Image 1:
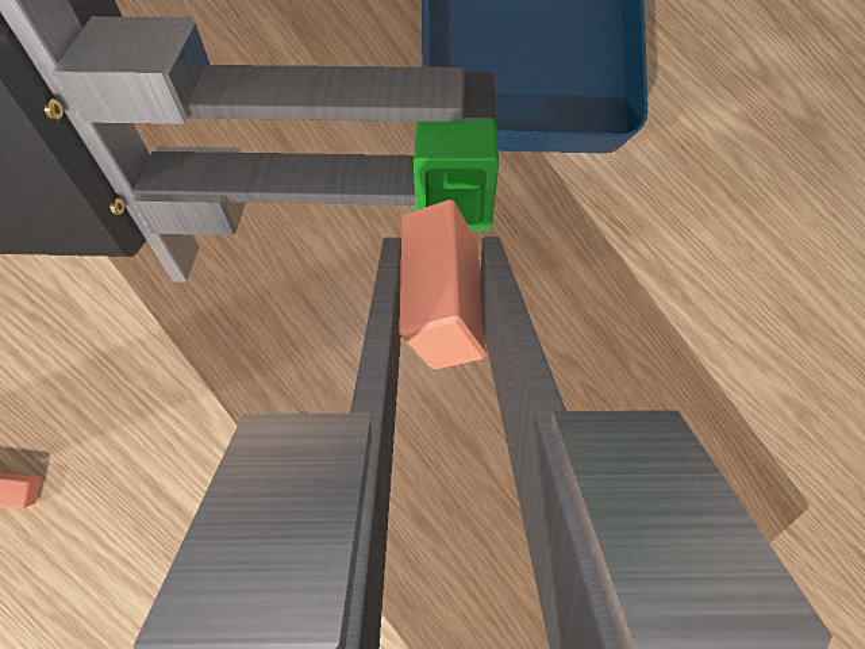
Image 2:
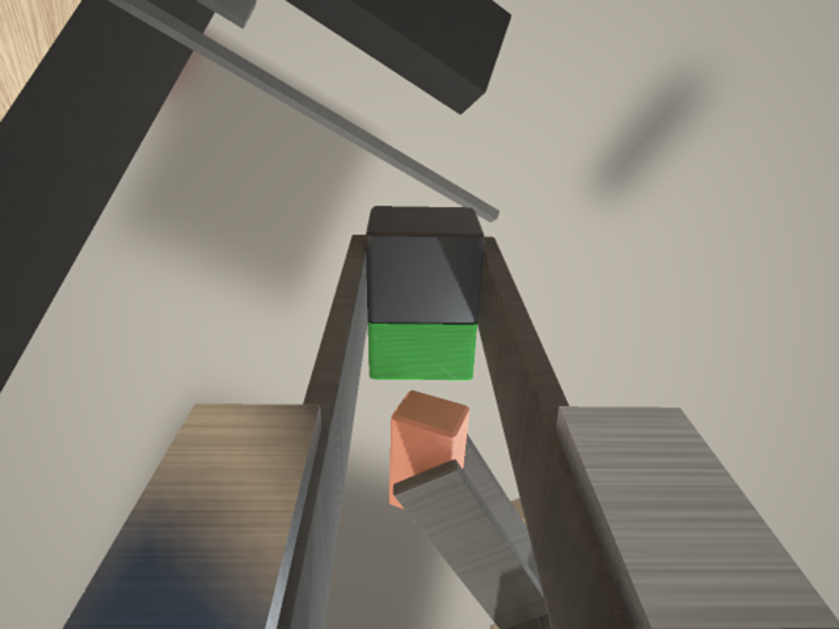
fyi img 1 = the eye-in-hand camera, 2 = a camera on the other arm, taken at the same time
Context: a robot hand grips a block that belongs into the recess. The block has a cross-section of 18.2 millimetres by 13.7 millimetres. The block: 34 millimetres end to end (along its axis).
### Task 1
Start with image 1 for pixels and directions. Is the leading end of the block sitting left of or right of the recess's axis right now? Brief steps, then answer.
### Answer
Tip at (440, 229), recess at (455, 198)
Gap along the axis ≈ 14.1 mm
Pushed straight in, it lands at (441, 189)
Its miss has a component of 13.7 px left
Scale that way ≈ 3.83 px/mm
Offset = 13.7 / 3.83 = 3.6 mm
Final answer: left

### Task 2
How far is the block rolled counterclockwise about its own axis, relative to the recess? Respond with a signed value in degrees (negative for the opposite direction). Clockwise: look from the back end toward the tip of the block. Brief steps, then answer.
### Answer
Across its tip, its midline runs from (418, 235) to (463, 222)
Matched to the recess, that would run from (416, 229) to (464, 228)
So it's rolled about 23° counterclockwise
Final answer: +23

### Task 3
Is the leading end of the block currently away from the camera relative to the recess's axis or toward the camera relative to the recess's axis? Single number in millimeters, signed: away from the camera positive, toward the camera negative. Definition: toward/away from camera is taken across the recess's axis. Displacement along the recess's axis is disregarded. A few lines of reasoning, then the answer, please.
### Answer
Image 1: tip at (440, 229), recess at (455, 198)
Image 2: tip at (431, 410), recess at (420, 357)
Let g be the gap along the axis, d the offset away from image 1's camera, and s the offset to the right in image 1
s ≈ -3.6 mm
In image 1 it looks 7.4 mm out along the axis: 0.69 g + 0.73 d + 0.01 s = 7.4
In image 2 it looks 3.2 mm across the axis (right is positive): -1.0 d - 0.04 s = 3.2
Solving: g = 14.0 mm, d = -3.1 mm
Final answer: -3.1

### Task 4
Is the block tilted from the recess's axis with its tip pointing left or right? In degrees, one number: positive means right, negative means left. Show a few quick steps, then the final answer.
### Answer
Tip at (440, 229)
30 mm back along its center line: (443, 333)
If it were straight, that would be at (437, 331)
The difference has a component of 5.7 px right
At about 4.64 px/mm, that's 5.7 / 4.64 = 1.2 mm
Its back end leans asin(1.2 / 30) = 2° that way, so its tip points left
Final answer: -2

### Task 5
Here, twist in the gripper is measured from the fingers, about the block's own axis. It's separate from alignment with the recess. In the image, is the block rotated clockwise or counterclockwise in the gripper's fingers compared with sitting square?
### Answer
counterclockwise

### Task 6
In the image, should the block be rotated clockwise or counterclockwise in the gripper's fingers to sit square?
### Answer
clockwise
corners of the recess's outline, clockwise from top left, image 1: (424, 168), (487, 168), (482, 225), (426, 224)
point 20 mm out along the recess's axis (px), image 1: (454, 256)
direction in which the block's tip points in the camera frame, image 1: [-0.01, -0.84, 0.54]
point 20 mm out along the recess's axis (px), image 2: (418, 419)
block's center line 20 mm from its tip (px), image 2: (427, 464)
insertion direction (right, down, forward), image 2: [0.02, -0.89, -0.46]
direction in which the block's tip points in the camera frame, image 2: [0.04, -0.87, -0.49]
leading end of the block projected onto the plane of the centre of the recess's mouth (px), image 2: (432, 365)
